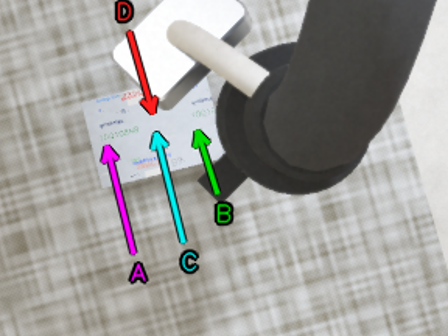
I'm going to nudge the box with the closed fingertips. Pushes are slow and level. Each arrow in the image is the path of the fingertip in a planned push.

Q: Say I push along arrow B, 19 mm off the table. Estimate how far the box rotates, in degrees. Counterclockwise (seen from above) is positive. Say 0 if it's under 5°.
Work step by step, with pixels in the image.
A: The push goes from (217, 192) to (197, 132).
In the image, it goes mostly up.
The center of mass is at (155, 130).
The push's line passes right of the center of mass.
Pushing up, right of the center of mass, turns it counterclockwise.
Answer: 28
